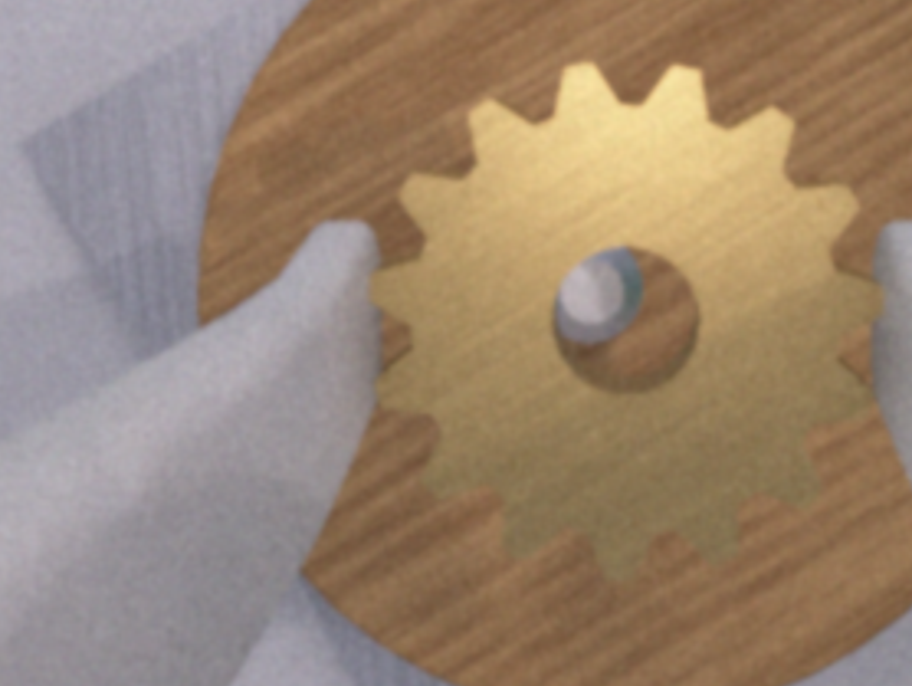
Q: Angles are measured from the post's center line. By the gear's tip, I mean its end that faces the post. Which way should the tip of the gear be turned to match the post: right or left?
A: Left
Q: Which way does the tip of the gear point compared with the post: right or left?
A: Right
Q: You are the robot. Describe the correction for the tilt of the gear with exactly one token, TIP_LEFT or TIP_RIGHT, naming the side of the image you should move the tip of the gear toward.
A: TIP_LEFT
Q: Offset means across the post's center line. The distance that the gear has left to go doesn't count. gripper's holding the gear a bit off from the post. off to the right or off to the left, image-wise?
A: to the right
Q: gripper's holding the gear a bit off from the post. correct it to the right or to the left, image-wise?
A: to the left
